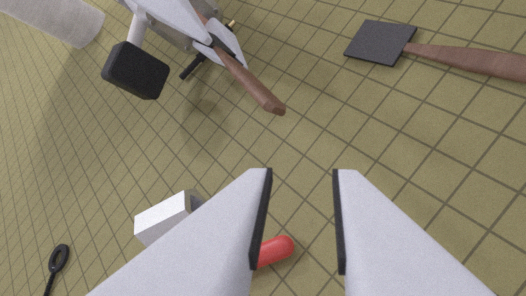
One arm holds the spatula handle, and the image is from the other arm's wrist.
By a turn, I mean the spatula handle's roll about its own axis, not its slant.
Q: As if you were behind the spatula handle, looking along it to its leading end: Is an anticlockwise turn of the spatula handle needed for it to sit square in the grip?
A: yes
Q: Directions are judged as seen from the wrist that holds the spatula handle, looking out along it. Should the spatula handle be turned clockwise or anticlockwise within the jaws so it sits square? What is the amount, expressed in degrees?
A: anticlockwise, 14 degrees
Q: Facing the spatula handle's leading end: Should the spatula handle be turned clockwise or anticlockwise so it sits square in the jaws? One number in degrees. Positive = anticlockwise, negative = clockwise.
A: -14
